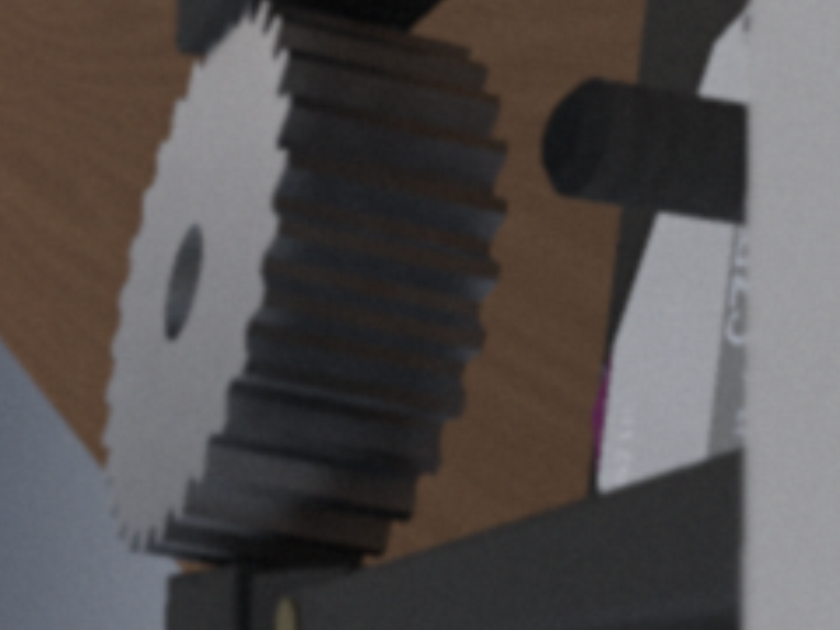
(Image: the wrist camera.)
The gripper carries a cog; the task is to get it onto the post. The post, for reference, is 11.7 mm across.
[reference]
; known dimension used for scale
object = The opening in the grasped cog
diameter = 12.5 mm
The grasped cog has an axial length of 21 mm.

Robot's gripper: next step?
Tilt the cog's tail end 3° toward the bottom of the picture, pivoting on its leading end. Move the cog 21.2 mm toward the top of the picture and 10.7 mm to the near side. Then slide it straight on.
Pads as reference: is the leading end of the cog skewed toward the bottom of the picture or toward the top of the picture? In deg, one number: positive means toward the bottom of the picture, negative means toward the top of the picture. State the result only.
+8
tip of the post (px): (560, 134)
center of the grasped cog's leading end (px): (371, 321)
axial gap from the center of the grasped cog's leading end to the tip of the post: 10.8 mm
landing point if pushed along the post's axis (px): (465, 335)
